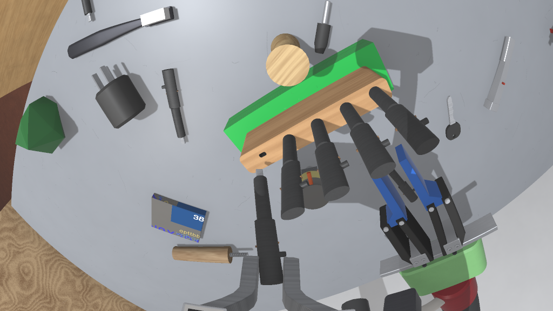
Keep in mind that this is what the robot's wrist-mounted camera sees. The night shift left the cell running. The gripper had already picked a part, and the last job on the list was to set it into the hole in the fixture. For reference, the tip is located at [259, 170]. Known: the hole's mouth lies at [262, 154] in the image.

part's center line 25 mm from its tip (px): [262, 203]
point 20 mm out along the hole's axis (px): [260, 173]
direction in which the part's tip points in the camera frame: [-0.13, -0.70, 0.71]
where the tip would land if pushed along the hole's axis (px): [260, 160]
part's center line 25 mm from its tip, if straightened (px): [255, 197]
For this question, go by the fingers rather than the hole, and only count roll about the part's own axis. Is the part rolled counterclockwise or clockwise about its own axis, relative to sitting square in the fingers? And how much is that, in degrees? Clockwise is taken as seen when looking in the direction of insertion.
Hard to tell from this view: somewhere between 31° clockwise and 10° counterclockwise. A closer look or another angle would help.
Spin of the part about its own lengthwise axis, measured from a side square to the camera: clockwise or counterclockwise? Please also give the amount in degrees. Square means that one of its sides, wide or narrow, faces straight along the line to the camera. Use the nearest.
Hard to tell from this view: somewhere between 16° clockwise and 25° counterclockwise. A closer look or another angle would help.
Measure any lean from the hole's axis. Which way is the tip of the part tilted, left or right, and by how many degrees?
Left, 10 degrees
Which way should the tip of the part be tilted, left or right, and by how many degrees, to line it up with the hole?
Right, 10 degrees
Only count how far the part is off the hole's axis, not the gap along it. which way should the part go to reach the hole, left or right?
right
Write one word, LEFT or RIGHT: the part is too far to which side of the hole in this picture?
LEFT
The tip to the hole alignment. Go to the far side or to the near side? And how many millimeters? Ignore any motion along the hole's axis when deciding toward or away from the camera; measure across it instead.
near side, 5 mm
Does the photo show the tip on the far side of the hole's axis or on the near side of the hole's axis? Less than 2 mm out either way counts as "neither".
far side
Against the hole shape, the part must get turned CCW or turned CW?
CCW
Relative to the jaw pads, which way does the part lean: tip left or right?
left
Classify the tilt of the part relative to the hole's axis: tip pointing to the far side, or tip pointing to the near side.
near side
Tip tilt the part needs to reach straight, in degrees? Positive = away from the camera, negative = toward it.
+11°
